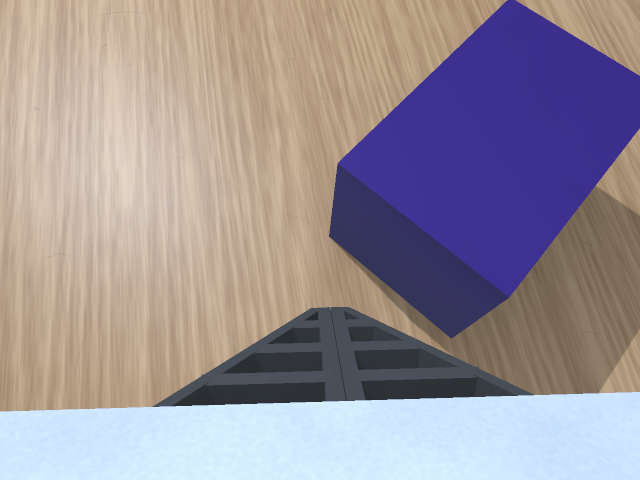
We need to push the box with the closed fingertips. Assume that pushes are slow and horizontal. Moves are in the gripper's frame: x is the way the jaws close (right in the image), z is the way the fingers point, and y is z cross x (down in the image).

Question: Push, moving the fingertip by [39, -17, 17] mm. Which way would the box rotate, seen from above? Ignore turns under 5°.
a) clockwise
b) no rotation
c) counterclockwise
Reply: c
